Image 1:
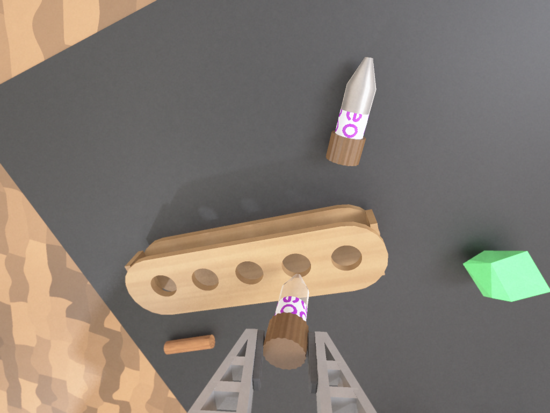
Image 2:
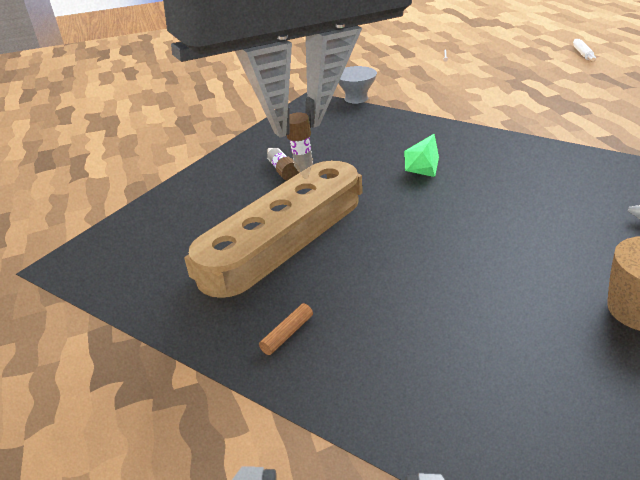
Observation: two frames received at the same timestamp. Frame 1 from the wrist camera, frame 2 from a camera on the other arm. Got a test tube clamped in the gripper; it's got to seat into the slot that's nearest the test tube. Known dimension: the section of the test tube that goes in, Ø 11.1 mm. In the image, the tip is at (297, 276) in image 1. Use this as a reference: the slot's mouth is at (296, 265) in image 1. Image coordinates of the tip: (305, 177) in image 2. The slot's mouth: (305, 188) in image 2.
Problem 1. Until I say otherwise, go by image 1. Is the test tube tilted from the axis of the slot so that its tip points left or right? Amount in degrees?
4° right

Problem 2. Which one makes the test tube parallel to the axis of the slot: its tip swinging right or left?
left

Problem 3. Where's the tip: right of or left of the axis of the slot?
right

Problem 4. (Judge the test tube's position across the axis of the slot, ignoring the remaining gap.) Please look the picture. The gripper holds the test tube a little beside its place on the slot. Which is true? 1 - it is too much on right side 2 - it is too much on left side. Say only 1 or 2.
1

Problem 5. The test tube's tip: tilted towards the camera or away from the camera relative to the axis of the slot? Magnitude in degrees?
0°

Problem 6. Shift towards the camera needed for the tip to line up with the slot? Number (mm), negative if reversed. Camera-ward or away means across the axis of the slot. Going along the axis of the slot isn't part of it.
-0.1
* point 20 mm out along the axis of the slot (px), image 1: (293, 296)
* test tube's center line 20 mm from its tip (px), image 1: (291, 310)
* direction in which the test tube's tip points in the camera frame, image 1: [0.18, -0.42, 0.89]
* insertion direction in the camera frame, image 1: [0.11, -0.43, 0.90]
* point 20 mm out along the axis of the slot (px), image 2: (302, 159)
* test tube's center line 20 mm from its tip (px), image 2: (301, 148)
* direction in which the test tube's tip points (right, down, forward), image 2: [0.12, 0.78, 0.62]
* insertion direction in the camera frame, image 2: [0.06, 0.81, 0.59]
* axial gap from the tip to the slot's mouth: 7.3 mm
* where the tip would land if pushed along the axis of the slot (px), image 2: (306, 188)
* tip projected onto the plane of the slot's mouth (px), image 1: (298, 266)

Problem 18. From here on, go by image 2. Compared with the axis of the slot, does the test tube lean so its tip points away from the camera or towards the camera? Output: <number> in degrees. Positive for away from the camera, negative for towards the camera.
2

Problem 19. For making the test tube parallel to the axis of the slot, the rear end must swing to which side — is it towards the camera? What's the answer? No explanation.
no
